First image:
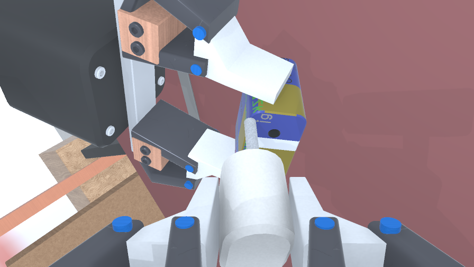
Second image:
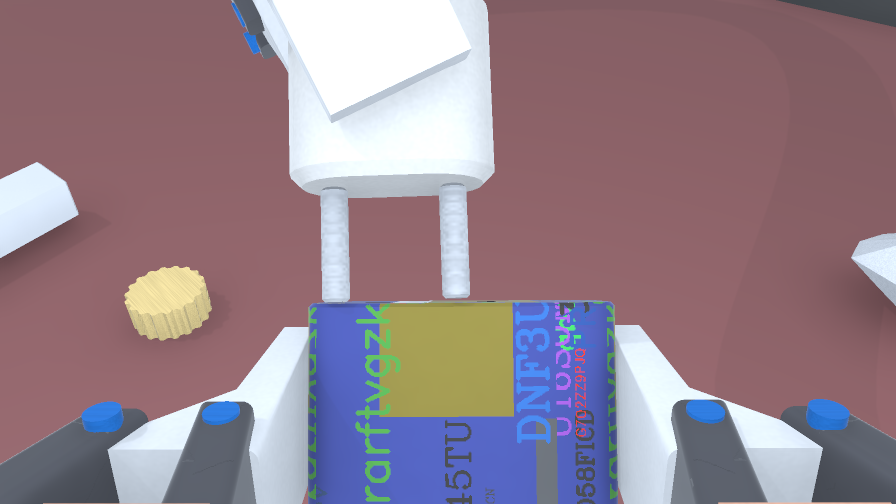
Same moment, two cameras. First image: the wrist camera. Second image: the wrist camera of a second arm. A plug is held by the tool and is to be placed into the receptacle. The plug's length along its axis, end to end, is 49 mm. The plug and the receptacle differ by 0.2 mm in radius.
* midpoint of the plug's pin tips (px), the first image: [246, 138]
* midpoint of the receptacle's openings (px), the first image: [269, 149]
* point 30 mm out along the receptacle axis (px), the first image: [273, 215]
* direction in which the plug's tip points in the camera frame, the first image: [-0.04, -0.72, 0.70]
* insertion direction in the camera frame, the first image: [0.01, -0.73, 0.68]
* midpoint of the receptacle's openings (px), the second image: [433, 301]
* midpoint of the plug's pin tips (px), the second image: [396, 300]
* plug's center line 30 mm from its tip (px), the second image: [391, 115]
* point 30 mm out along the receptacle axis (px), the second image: [432, 130]
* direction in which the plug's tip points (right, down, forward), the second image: [0.03, 0.99, -0.10]
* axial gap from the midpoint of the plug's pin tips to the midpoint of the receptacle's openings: 0.5 mm
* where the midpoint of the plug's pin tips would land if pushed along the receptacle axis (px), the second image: [396, 303]
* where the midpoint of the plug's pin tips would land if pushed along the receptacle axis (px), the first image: [246, 137]

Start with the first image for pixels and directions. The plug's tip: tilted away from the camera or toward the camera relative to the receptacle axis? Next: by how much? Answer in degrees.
away, 1°

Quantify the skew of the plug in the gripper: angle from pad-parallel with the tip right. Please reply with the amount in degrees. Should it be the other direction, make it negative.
-4

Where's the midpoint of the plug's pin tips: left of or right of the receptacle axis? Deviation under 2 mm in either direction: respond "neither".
left

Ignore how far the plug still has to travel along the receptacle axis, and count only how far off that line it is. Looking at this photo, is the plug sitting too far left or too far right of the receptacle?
It's sitting too far left.

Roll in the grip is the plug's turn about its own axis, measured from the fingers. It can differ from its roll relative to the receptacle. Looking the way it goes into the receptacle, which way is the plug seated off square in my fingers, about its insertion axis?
Clockwise

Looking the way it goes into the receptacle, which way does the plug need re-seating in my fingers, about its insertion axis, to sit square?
Counterclockwise

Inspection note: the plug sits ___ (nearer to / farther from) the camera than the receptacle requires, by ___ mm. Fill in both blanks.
Nearer to, 7.4 mm

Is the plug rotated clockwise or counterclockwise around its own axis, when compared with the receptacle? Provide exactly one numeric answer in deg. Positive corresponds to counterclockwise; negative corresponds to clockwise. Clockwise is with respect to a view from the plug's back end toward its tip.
1

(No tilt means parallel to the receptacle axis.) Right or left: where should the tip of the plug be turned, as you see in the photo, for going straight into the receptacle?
right

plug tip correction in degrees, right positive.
3

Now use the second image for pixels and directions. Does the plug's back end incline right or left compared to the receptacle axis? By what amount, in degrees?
left, 1°

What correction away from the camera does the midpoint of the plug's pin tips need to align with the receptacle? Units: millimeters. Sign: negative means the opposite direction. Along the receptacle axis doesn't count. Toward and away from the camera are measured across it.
9.8

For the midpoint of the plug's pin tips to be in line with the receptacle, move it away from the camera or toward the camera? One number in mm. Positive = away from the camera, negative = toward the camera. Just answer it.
9.8
